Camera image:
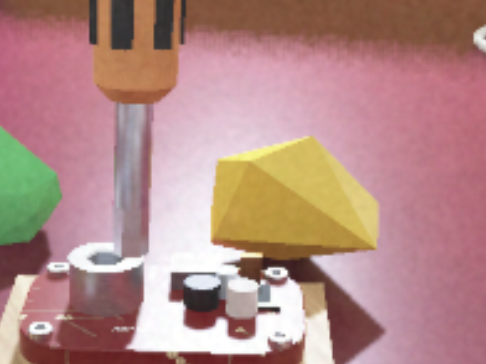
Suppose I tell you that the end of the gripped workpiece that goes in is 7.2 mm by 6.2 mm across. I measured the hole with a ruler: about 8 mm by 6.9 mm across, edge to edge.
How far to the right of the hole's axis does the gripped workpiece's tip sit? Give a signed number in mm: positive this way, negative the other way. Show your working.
Tip at [130, 255], hole at [106, 256]
Gap along the axis ≈ 2.5 mm
Pushed straight in, it lands at [130, 266]
Its miss has a component of 24.0 px to the right
Scale that way ≈ 4.95 px/mm
Offset = 24.0 / 4.95 = 4.8 mm
Answer: 4.8
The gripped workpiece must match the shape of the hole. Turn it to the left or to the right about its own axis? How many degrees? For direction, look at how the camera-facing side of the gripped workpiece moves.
Can't tell exactly from this view: probably between 26° left and 6° right. A closer look or another angle would help.
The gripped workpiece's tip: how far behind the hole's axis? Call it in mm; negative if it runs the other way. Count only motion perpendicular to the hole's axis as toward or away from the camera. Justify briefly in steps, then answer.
Tip at [130, 255], hole at [106, 256]
Gap along the axis ≈ 2.5 mm
Pushed straight in, it lands at [130, 266]
Its miss has a component of 9.8 px toward the viewer
Scale that way ≈ 1.99 px/mm
Offset = 9.8 / 1.99 = 4.9 mm
Answer: -4.9
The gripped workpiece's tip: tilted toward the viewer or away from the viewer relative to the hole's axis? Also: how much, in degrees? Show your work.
If it were straight, the gripped workpiece would be seen about 67° from end-on
It's seen about 73° from end-on
Its upper end leans 73 - 67 = 6° away from the viewer, so its tip points toward the viewer
Answer: toward, 6°
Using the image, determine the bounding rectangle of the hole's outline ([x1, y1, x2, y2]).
[87, 250, 124, 264]
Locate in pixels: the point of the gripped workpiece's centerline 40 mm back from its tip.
[136, 43]
